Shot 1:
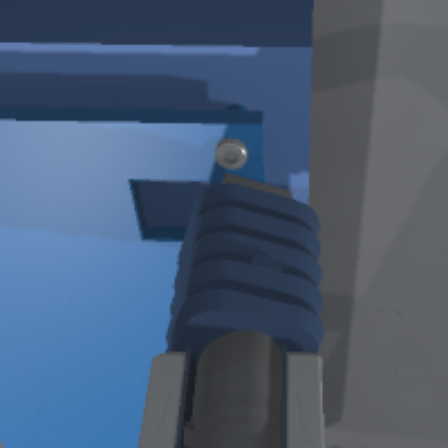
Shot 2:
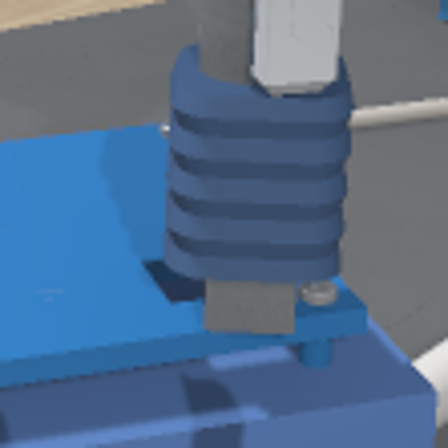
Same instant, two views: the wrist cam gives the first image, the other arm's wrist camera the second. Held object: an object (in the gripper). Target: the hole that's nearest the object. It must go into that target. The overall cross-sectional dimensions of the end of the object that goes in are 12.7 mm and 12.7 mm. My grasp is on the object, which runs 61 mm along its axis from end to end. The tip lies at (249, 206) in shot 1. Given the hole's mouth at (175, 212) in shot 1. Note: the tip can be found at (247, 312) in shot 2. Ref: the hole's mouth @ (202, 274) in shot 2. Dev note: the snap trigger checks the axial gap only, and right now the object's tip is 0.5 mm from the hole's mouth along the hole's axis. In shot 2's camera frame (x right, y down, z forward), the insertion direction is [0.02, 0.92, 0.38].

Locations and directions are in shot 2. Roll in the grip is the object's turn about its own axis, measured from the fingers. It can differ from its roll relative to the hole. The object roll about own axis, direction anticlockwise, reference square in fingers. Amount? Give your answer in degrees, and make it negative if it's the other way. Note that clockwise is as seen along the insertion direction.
-19

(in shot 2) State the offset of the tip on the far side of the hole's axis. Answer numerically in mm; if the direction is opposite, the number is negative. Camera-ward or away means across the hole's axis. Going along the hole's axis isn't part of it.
-12.5

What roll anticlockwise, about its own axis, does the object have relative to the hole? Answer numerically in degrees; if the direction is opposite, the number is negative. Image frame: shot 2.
-19

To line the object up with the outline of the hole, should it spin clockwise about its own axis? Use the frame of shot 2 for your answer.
no

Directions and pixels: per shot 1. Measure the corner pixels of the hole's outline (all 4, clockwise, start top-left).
(130, 180), (210, 182), (216, 241), (143, 239)

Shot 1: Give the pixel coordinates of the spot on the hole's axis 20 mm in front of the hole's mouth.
(159, 290)

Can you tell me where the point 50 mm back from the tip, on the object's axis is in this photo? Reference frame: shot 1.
(235, 438)

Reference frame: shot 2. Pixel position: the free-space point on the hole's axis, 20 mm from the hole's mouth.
(203, 151)

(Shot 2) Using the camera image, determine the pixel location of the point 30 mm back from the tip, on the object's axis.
(258, 119)

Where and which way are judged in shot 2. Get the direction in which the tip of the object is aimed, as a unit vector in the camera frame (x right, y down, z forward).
[-0.01, 0.91, 0.40]

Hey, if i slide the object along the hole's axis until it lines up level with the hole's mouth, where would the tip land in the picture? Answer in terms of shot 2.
(247, 314)

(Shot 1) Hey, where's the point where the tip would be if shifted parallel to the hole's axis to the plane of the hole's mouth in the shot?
(249, 205)

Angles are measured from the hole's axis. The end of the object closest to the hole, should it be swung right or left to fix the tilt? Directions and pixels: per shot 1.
It should be swung right.

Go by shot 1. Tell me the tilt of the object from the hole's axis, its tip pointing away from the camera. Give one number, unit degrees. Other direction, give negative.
1
